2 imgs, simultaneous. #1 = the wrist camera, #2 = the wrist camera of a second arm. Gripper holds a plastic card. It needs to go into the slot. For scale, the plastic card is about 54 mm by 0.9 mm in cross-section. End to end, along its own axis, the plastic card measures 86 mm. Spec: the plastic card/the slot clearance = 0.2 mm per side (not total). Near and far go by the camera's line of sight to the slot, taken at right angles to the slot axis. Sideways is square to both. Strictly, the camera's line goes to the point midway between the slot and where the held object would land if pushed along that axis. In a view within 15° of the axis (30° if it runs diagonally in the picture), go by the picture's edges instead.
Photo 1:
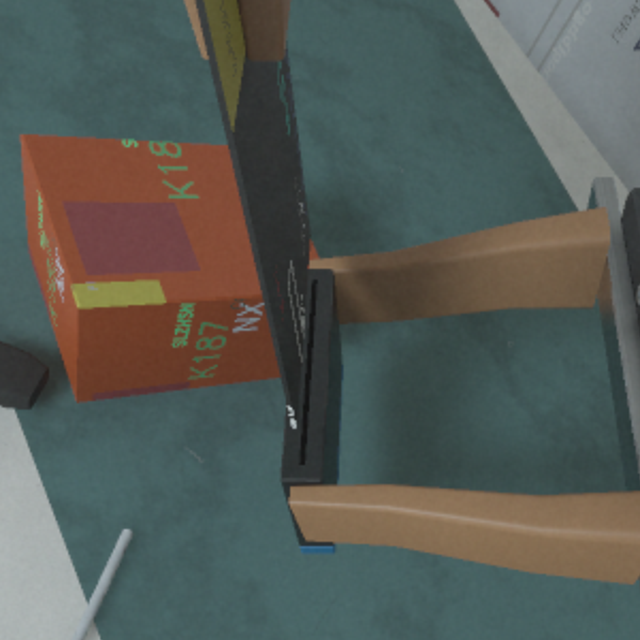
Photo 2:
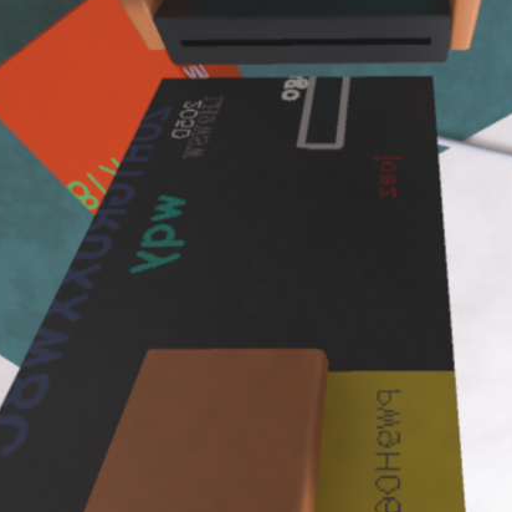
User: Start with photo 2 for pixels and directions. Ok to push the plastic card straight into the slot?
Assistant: Yes. It's lined up and straight, so slide it straight in.
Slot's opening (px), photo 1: (309, 365)
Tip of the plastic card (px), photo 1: (302, 325)
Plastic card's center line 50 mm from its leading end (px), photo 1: (265, 100)
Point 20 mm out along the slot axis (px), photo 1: (299, 305)
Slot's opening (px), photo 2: (305, 42)
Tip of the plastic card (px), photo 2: (297, 78)
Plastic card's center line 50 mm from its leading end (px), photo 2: (255, 283)
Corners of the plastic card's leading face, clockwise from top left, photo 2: (169, 77), (425, 75), (425, 79), (171, 81)
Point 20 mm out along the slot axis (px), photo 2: (294, 97)
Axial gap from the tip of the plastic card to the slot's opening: 14 mm
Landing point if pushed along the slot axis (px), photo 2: (305, 42)
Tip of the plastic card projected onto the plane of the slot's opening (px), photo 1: (309, 365)
